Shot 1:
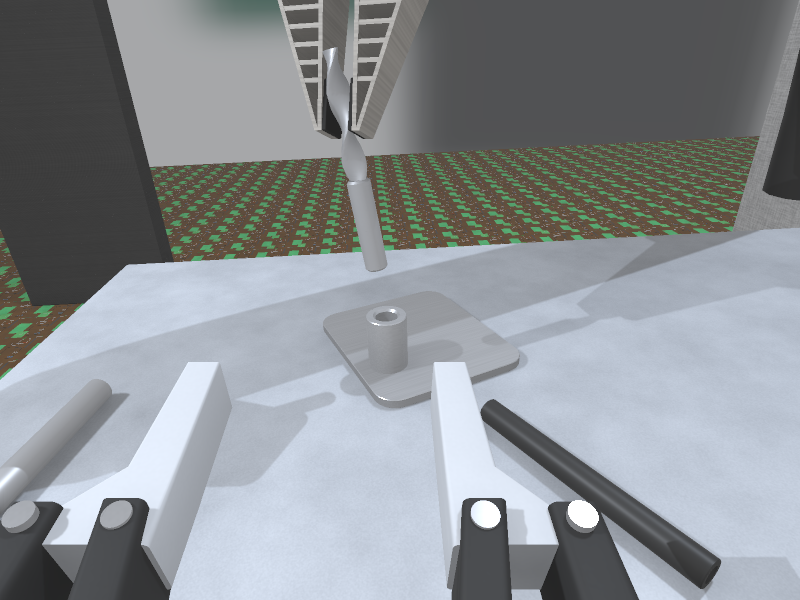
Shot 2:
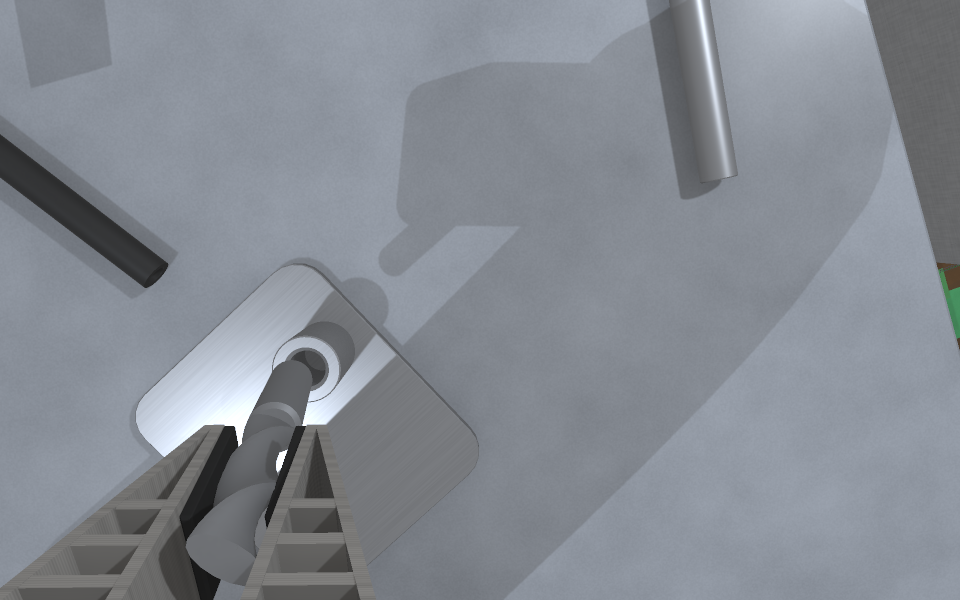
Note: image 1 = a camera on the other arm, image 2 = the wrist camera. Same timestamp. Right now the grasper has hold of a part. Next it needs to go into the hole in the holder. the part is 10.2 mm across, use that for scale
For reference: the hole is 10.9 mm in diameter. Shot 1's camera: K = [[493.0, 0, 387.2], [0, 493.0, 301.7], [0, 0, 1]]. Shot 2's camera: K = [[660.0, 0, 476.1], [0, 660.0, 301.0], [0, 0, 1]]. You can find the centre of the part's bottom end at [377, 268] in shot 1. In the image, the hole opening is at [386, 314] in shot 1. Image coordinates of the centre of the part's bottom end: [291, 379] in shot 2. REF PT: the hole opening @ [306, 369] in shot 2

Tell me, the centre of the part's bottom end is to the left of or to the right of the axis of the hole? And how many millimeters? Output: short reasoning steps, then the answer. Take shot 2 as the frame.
Leading end at [291, 379], hole at [306, 369]
Gap along the axis ≈ 25.7 mm
Pushed straight in, it lands at [313, 358]
Its miss has a component of 7.7 px to the right
Scale that way ≈ 3.47 px/mm
Offset = 7.7 / 3.47 = 2.2 mm
Answer: Right, 2.2 mm
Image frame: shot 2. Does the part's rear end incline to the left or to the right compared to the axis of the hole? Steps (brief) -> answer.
Leading end at [291, 379]
50 mm back along its center line: [267, 445]
If it were straight, that would be at [221, 446]
The difference has a component of 44.9 px to the right
At about 5.71 px/mm, that's 44.9 / 5.71 = 7.9 mm
Its rear end leans asin(7.9 / 50) = 9° that way, so its leading end points to the left
Answer: Right
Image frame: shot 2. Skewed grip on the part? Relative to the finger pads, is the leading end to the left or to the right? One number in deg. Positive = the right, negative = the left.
-9
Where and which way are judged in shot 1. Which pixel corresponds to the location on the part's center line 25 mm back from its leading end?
[365, 215]
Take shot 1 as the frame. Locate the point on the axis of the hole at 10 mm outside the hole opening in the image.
[385, 296]
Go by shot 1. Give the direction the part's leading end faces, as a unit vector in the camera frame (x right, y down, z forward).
[0.19, 0.89, 0.40]
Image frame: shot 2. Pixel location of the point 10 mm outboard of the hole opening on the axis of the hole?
[298, 377]
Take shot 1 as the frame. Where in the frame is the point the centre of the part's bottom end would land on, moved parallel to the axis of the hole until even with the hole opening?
[379, 317]
